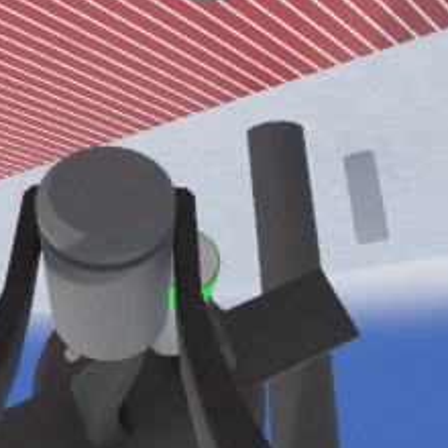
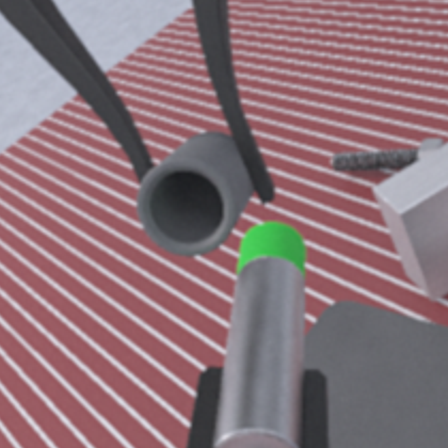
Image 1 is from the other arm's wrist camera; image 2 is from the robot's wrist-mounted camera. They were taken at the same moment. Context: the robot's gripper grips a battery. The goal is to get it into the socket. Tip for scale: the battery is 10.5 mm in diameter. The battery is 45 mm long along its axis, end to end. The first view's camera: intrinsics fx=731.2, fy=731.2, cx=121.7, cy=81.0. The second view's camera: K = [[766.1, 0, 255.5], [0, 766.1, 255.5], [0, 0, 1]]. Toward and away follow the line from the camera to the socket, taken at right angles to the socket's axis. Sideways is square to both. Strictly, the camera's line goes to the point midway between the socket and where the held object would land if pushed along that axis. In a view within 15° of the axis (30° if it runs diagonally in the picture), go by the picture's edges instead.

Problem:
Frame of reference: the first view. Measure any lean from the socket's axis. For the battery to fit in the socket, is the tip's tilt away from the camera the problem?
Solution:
No

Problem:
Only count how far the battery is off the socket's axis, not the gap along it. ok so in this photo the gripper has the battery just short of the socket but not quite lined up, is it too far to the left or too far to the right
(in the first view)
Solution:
too far to the right

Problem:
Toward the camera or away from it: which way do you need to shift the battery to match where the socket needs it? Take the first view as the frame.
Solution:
Toward

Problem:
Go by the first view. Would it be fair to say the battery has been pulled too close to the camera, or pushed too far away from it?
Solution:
pushed

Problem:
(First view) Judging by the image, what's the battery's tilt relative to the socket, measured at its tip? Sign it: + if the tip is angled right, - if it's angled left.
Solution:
2°
